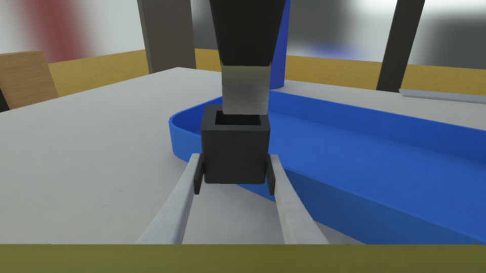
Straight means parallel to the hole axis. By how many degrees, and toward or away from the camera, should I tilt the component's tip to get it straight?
2.2 degrees, away from the camera.

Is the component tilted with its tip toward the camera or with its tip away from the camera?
It's tilted 2.2° with its tip toward the camera.

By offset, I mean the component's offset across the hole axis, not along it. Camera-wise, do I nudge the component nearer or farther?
farther

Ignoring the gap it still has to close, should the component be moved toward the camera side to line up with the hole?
No

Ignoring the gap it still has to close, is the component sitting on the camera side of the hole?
Yes

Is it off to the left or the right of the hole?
right

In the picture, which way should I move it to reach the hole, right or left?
left
